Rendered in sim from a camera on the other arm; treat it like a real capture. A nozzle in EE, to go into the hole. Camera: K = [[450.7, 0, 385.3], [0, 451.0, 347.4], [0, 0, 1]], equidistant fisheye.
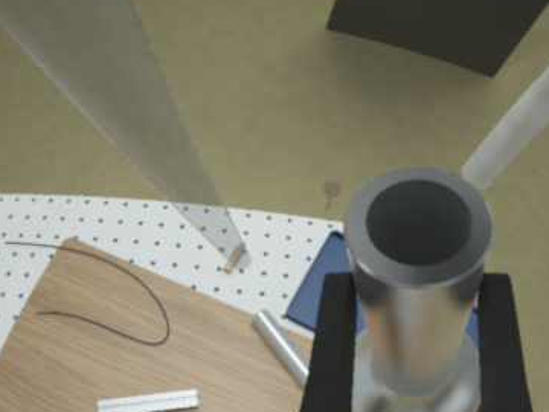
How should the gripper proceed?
Move the nozzle 20 mm right and 1 mm to the far side. Then slide it straight in.
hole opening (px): [419, 220]
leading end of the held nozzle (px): [243, 261]
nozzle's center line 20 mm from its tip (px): [155, 138]
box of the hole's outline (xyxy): [365, 179, 472, 266]
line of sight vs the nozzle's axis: 36°
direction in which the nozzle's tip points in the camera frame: [0.08, 0.31, 0.95]
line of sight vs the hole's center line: 35°
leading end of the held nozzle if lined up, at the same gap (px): [419, 203]
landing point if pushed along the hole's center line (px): [252, 275]
